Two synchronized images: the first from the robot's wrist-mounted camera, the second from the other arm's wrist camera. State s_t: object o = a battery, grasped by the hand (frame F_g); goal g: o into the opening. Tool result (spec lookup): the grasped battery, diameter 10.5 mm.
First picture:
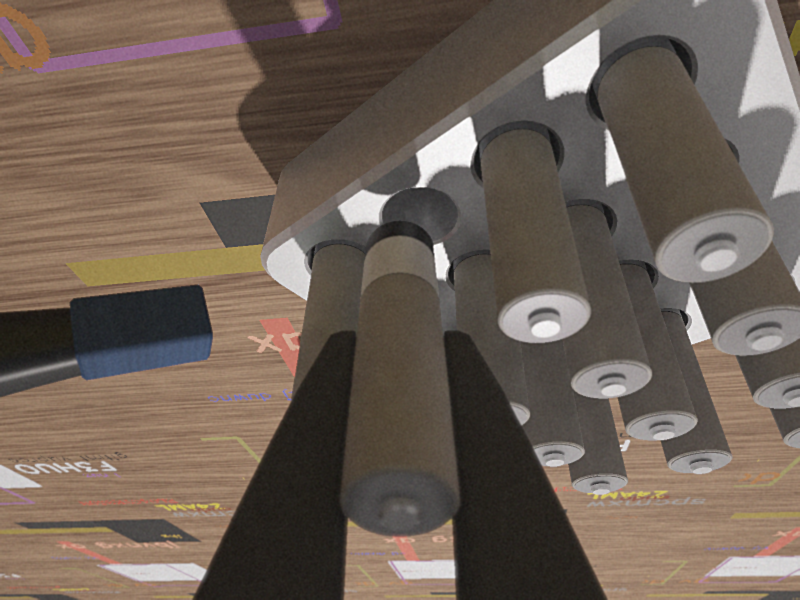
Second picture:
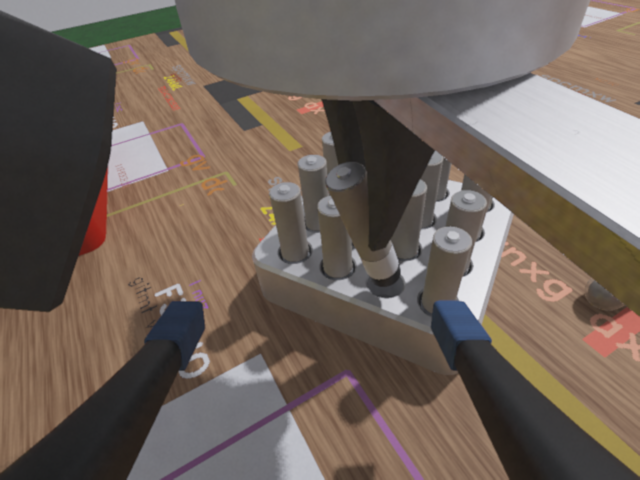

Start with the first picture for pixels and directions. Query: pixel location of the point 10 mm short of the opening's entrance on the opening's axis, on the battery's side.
[419, 263]

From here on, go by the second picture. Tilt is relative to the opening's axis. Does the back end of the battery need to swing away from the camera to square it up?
Yes

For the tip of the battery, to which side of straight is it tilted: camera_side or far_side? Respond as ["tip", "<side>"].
["tip", "far_side"]

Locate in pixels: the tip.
[385, 273]

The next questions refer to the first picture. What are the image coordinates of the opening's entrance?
[419, 218]

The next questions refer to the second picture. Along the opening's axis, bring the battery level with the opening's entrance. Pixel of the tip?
[384, 291]

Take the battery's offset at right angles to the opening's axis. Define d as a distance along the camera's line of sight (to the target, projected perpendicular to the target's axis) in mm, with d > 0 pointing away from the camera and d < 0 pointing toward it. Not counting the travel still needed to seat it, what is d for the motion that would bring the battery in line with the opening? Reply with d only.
4

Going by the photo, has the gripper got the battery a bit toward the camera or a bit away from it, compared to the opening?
A bit toward the camera, 4 mm.

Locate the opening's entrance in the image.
[385, 282]

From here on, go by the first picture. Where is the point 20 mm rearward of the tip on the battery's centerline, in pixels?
[400, 333]

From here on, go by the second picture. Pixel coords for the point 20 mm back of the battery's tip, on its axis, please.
[369, 235]

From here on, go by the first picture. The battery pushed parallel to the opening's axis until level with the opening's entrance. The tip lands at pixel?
[401, 209]

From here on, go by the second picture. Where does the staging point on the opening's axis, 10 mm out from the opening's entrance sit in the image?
[386, 263]

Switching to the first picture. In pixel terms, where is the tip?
[400, 250]

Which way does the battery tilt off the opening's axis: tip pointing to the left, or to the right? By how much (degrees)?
Left, 1°

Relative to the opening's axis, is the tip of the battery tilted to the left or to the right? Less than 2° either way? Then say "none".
none
